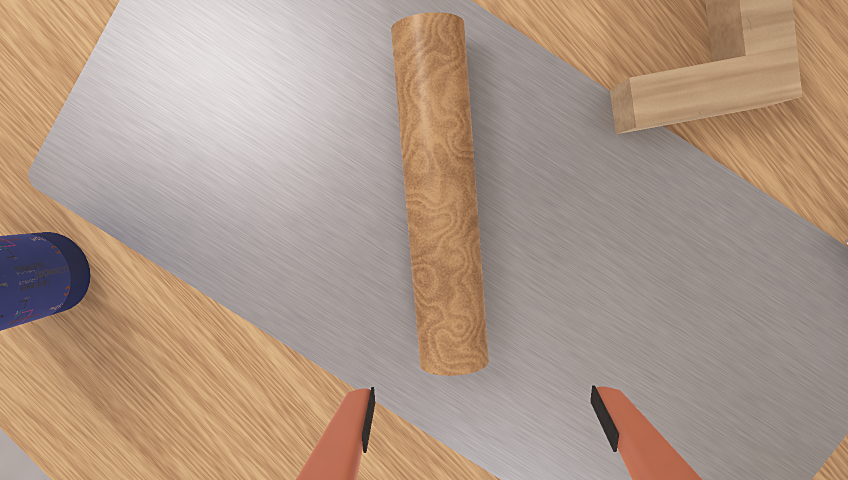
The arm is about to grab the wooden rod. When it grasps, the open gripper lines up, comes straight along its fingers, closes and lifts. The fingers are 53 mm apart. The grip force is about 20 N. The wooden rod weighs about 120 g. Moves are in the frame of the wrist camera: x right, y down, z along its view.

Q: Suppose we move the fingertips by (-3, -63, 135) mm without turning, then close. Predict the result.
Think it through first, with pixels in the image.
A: Open fingertips: (395, 195) and (494, 193)
Their height above the table: 18 mm
Way in: clear.
The fingers overlap it by 21 mm from their tips.
Width at the pads: 37 mm
Once gripped, the pads press on it head-on.
Weight: about 120 g
Center of mass: (441, 200)
The pads can hold that.
Answer: It's held firmly, and lifts cleanly.
